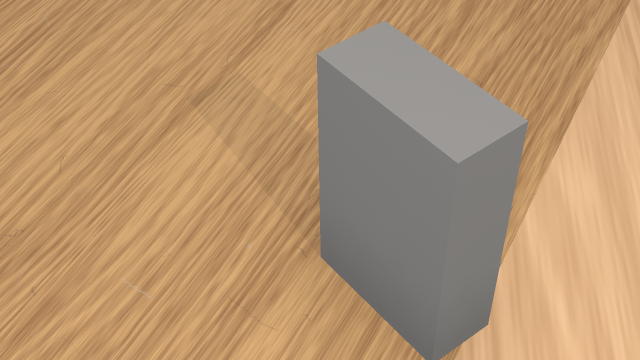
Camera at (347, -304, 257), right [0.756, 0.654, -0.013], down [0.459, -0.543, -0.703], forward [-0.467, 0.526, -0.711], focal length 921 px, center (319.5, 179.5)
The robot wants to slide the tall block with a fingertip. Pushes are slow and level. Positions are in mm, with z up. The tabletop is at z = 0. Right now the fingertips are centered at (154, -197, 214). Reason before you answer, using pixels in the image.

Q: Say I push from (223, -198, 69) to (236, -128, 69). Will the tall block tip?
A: Center of mass: (408, 199)
Path: (238, 244) to (432, 133)
The push is 69 mm up, and the edge of the base is 13 mm past the center of mass.
Tipping takes table friction over about 0.2, and most tables have more.
Answer: Yes
